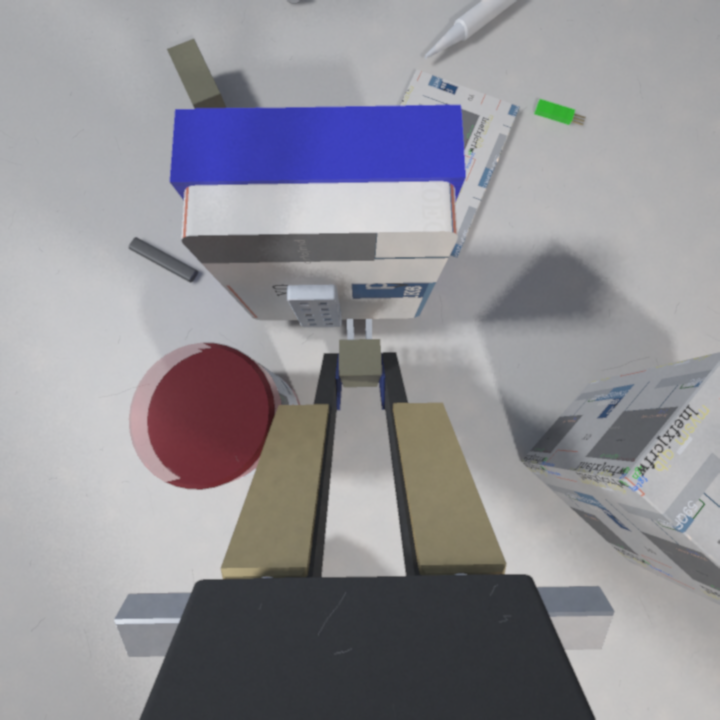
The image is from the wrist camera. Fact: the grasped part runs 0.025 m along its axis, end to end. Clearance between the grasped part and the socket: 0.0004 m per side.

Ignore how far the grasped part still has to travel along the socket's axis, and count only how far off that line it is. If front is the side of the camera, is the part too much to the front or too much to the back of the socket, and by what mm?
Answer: Too much to the back, 2.5 mm.
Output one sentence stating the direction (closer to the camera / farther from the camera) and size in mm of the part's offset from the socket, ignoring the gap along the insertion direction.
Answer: The part is 2.5 mm farther from the camera.
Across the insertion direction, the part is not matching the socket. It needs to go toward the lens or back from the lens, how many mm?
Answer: Toward the lens, 2.5 mm.
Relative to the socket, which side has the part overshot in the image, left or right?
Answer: Right
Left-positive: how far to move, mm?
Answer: 19.4 mm
